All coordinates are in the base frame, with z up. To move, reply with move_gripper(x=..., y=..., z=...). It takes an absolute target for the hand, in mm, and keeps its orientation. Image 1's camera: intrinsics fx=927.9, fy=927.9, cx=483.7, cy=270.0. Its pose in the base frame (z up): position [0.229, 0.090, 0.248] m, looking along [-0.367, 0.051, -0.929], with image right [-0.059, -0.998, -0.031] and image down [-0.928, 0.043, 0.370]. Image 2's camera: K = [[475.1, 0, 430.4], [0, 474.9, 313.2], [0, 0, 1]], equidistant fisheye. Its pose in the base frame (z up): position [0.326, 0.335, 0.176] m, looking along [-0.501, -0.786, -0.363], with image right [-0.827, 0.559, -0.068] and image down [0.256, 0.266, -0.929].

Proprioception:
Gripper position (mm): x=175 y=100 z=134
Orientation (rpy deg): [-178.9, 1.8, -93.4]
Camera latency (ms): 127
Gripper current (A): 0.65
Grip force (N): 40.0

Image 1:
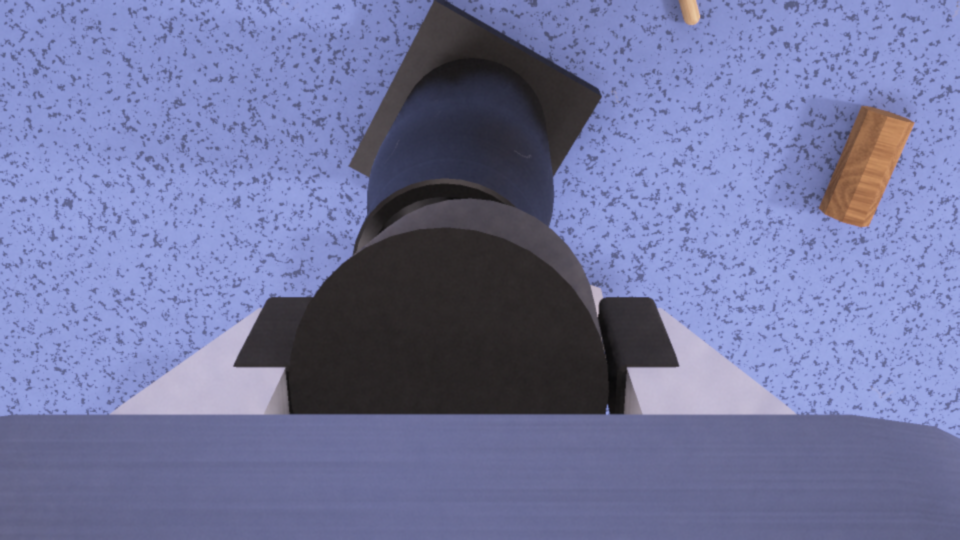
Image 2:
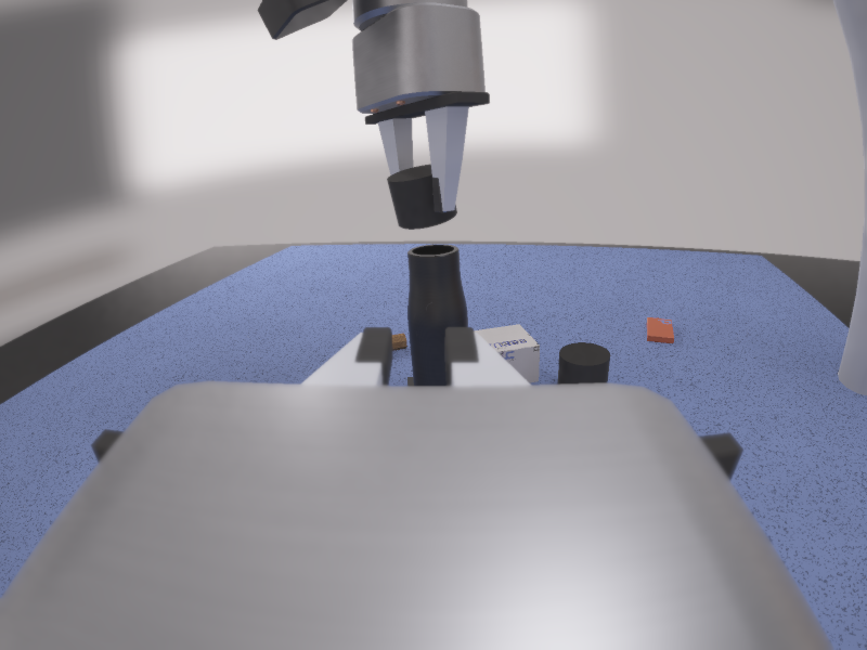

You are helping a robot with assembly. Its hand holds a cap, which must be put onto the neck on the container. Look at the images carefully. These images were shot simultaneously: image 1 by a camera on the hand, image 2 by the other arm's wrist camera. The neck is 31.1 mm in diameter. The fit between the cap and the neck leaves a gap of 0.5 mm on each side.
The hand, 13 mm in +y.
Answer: move_gripper(x=175, y=113, z=134)

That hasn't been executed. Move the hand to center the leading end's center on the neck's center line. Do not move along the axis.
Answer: move_gripper(x=176, y=104, z=134)

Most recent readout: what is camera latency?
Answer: 127 ms
